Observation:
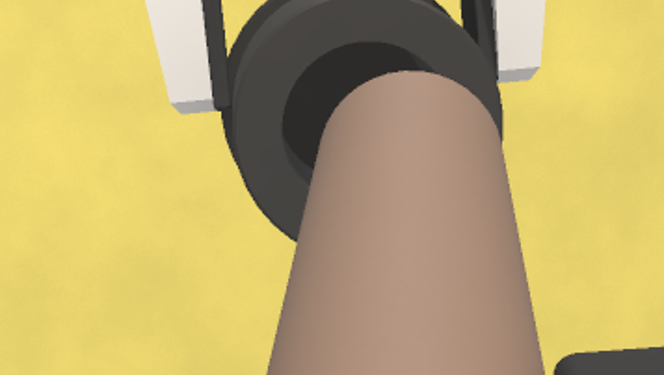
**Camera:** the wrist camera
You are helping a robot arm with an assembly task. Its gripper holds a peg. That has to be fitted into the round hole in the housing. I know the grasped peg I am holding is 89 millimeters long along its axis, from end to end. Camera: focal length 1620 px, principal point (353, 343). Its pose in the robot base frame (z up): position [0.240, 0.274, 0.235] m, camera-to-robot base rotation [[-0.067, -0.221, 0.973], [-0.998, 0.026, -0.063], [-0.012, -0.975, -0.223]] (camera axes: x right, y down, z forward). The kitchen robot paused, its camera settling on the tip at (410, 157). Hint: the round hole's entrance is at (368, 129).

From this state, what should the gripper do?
Tilt the peg's tail end 6° right and 7° toward the top of the picture, pivoting on its tip. Move the peg 3 mm left and 1 mm toward the top of the picture. Then push it straight in.
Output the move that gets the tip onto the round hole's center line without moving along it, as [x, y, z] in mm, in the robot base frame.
[0.0, 3.1, 1.4]
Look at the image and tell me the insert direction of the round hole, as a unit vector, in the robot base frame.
[1.00, 0.00, 0.02]
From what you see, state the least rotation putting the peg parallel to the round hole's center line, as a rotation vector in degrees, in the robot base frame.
[0, 7, 6]
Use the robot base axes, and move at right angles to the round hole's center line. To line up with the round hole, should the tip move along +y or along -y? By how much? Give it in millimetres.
+y, 3 mm
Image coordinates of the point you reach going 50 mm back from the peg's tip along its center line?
(406, 343)
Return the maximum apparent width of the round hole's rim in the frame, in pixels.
174 px
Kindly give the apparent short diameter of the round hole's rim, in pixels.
171 px
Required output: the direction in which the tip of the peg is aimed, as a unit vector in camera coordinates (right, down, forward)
[0.04, -0.36, 0.93]
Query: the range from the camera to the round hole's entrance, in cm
17.0 cm
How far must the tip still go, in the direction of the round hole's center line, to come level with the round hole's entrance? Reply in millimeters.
Can't tell exactly from nearly end-on: probably 5 to 23 mm. A look from the side would help.
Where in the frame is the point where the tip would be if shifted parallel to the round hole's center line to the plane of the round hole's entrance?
(398, 141)
